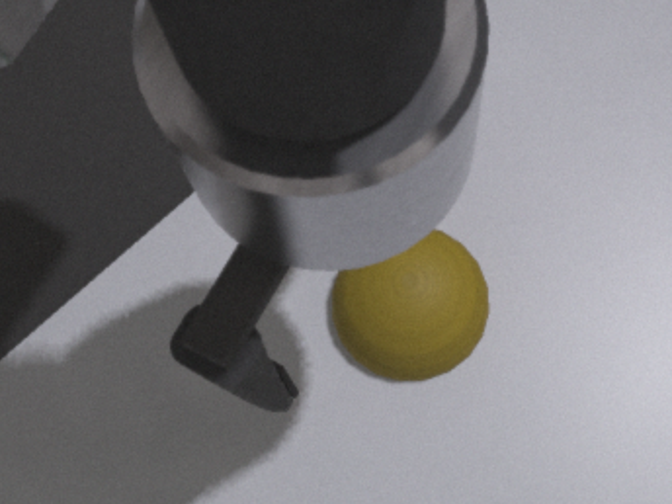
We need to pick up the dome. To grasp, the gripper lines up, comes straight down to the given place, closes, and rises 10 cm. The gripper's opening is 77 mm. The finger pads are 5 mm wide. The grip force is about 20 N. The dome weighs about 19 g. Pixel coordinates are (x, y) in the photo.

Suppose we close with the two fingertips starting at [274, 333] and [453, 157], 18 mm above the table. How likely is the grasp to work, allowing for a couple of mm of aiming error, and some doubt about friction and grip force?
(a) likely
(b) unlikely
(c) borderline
b
